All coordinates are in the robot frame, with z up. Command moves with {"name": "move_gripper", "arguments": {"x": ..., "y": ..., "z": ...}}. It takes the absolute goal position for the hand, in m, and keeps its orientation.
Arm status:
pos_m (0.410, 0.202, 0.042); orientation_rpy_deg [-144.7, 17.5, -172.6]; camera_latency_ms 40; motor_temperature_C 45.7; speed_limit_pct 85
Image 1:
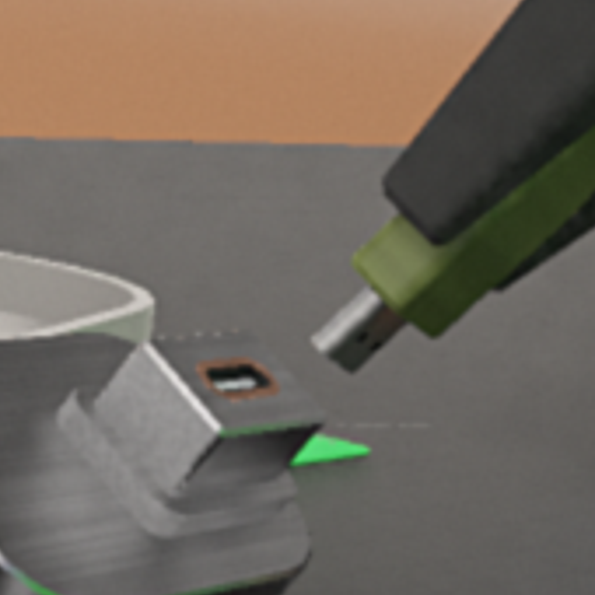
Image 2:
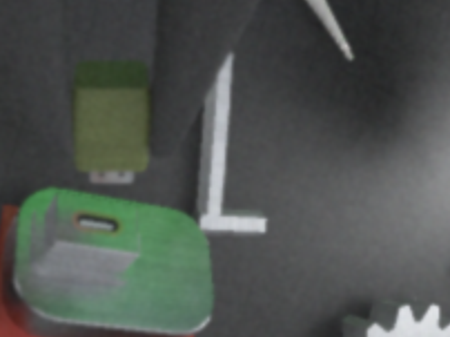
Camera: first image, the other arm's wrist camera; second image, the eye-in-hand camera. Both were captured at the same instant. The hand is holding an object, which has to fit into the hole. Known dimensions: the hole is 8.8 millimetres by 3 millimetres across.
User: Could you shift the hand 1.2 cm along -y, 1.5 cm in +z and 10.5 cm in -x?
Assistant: {"name": "move_gripper", "arguments": {"x": 0.305, "y": 0.190, "z": 0.057}}
